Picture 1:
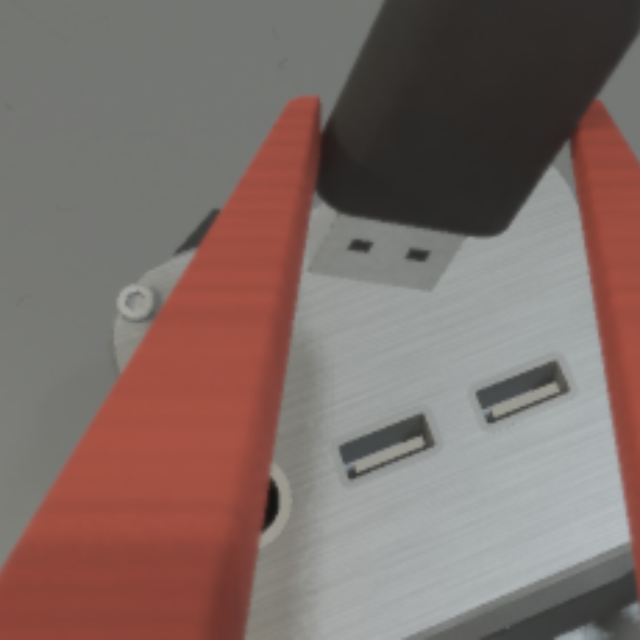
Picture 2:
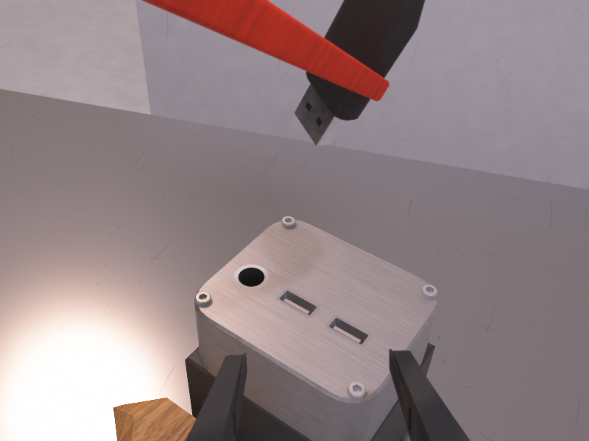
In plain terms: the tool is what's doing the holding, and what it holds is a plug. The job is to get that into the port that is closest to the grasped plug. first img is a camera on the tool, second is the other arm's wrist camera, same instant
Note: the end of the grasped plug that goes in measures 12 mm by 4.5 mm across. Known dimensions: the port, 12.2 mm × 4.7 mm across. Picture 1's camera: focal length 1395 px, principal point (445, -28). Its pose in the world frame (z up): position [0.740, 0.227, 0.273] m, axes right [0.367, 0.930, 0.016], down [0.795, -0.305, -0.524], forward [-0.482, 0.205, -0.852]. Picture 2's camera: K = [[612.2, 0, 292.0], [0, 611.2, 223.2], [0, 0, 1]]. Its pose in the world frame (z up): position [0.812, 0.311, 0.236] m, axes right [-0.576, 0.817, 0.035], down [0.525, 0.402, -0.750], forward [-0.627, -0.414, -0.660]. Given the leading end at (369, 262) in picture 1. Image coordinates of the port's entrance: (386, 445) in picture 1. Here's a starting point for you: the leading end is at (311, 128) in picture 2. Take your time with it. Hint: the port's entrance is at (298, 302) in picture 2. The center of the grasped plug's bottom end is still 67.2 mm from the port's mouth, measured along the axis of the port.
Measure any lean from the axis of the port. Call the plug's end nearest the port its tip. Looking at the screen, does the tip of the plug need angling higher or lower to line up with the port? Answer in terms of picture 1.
Higher
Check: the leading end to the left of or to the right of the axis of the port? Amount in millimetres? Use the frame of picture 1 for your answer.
0 mm
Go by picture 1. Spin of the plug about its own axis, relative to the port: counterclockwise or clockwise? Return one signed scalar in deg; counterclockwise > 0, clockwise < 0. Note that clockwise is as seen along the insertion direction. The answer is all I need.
-22
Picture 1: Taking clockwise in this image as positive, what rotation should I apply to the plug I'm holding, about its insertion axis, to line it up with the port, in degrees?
-22°
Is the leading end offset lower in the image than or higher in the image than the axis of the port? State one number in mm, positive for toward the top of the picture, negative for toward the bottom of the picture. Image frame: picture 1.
1
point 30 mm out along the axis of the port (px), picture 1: (381, 384)
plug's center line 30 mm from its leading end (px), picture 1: (486, 58)
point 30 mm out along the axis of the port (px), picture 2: (302, 236)
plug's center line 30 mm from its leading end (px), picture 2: (366, 36)
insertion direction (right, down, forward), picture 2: [-0.03, 0.75, 0.66]
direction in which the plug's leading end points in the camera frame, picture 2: [-0.39, 0.58, 0.71]
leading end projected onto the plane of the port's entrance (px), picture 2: (300, 301)
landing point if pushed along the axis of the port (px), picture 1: (384, 437)
